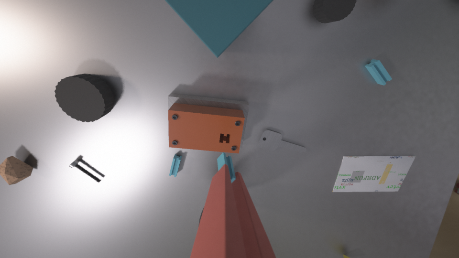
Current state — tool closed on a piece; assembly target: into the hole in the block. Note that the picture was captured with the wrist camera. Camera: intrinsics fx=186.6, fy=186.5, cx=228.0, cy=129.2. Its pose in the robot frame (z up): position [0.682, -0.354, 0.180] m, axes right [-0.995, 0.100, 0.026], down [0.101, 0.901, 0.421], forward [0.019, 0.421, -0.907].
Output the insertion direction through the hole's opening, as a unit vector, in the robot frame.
[0.00, 0.00, -1.00]

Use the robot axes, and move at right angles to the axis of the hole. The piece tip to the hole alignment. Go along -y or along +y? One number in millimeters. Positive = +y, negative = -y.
-5

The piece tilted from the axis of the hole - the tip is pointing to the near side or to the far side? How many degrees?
Hard to tell from this view: probably between 22.0° to the near side and 11.0° to the far side. I'd look again from closer, or from another side.

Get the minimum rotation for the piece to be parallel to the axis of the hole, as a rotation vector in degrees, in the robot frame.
[6, 5, 0]

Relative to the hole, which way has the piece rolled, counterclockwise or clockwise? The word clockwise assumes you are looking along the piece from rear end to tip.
clockwise

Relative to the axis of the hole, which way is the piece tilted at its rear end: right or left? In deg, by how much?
Unclear from this view: somewhere between 4.0° left and 25.0° right. I'd look again from closer, or from another side.

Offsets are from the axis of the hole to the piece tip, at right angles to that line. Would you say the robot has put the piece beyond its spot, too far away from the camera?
Yes

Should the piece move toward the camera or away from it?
toward

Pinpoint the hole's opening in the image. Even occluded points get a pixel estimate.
[224, 138]

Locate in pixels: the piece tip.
[224, 157]

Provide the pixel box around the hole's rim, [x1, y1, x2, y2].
[219, 133, 230, 143]

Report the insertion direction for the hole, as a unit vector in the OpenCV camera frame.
[-0.03, -0.42, 0.91]

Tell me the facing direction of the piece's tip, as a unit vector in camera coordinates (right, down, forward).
[-0.12, -0.50, 0.86]

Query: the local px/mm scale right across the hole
1.1

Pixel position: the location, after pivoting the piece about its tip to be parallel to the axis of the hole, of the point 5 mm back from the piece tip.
[224, 161]

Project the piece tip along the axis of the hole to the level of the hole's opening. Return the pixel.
[224, 143]

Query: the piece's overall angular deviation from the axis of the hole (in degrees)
7.5
